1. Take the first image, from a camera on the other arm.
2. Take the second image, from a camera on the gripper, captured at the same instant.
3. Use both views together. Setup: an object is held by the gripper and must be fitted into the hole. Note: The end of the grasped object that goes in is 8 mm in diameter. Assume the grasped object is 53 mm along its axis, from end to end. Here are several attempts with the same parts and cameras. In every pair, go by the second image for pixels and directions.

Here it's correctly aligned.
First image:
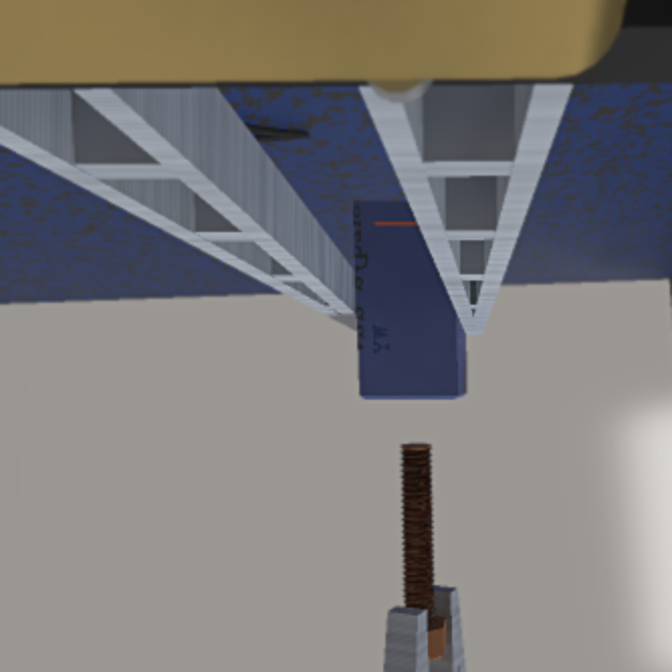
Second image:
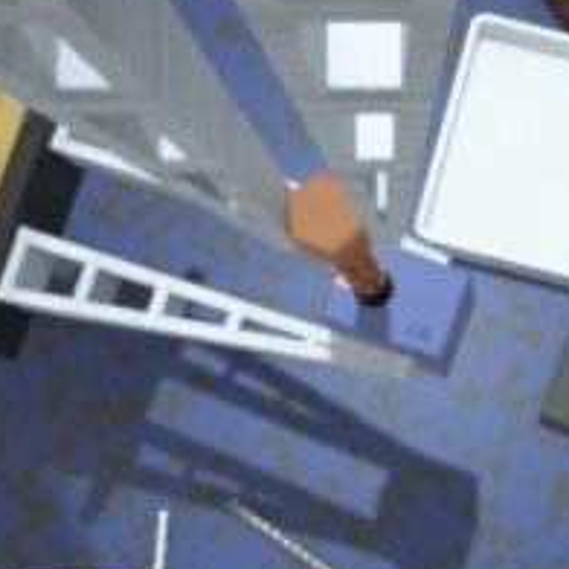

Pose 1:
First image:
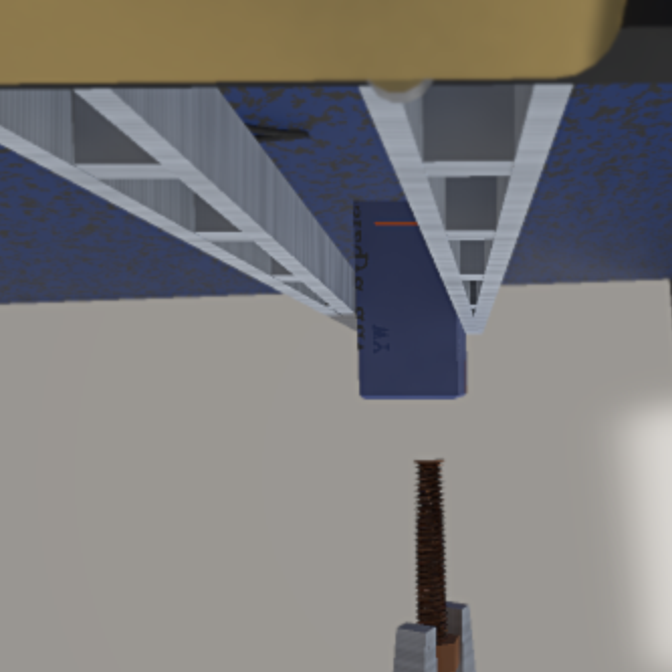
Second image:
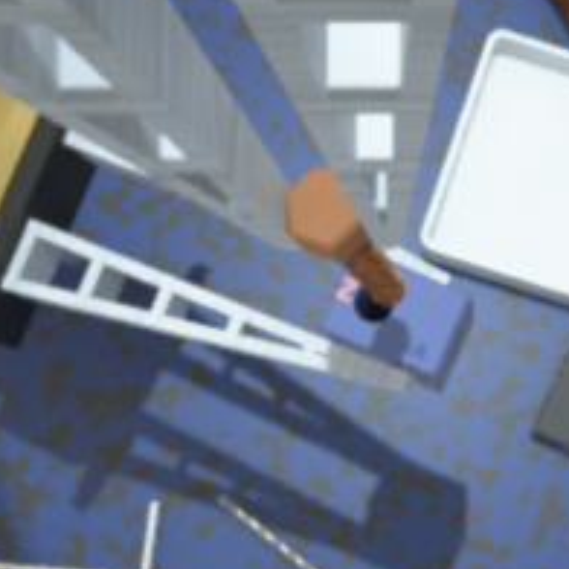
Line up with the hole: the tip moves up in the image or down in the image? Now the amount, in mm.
0 mm
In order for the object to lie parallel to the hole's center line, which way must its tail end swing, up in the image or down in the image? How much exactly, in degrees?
4° down
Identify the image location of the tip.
(389, 289)
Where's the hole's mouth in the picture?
(373, 303)
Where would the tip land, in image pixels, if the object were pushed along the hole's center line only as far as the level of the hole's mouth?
(395, 301)
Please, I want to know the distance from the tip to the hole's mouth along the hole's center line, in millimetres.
15

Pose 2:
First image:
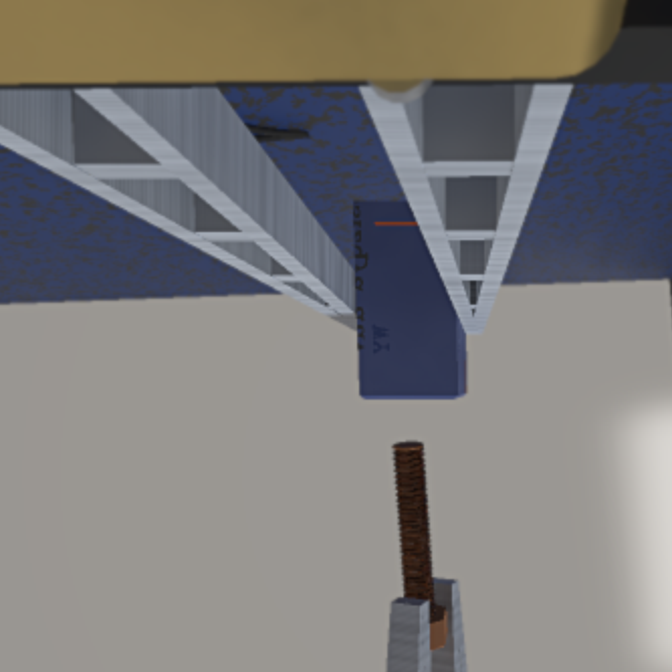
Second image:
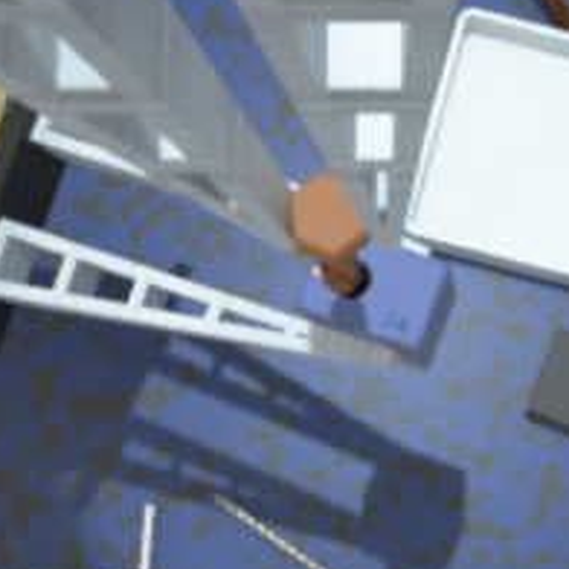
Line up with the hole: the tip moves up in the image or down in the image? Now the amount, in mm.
2 mm up
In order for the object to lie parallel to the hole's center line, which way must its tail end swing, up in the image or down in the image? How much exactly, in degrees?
1° up
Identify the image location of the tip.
(340, 276)
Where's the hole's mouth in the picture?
(351, 278)
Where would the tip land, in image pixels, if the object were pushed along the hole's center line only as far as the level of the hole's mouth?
(347, 285)
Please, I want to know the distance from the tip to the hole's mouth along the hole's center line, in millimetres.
11

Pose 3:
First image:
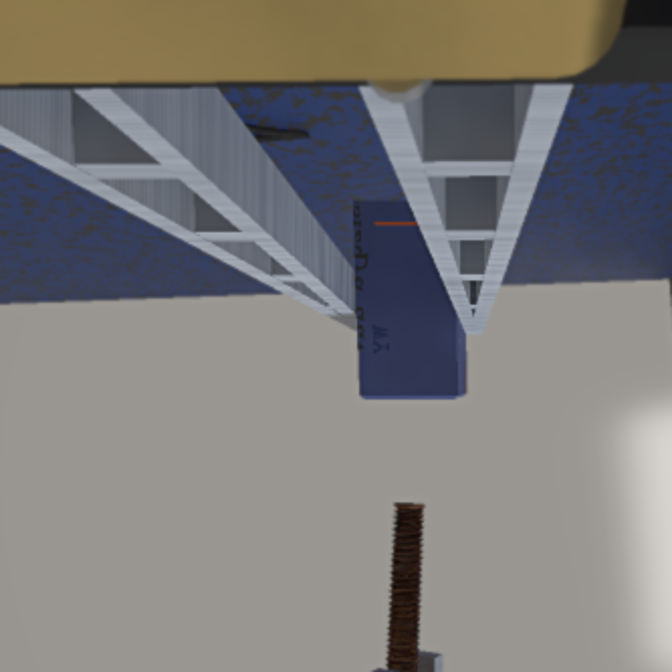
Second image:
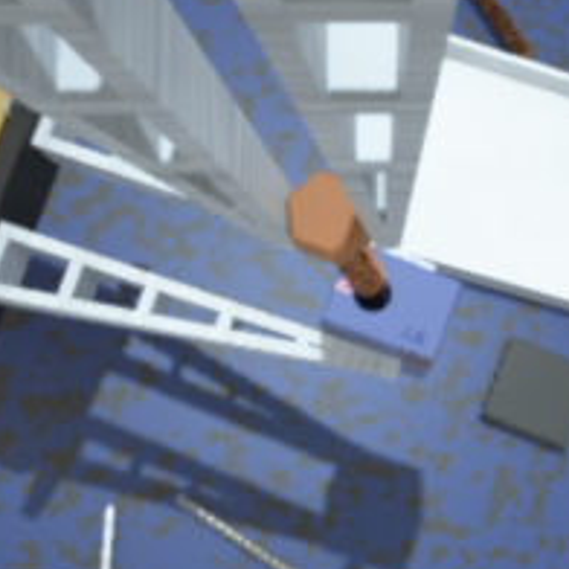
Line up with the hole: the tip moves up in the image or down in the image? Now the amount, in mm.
1 mm up
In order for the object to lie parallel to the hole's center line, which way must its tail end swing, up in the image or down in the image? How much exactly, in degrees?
0°
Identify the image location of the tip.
(367, 278)
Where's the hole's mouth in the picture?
(372, 293)
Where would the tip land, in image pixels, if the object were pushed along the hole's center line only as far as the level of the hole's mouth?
(365, 298)
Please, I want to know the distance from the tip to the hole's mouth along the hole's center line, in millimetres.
25
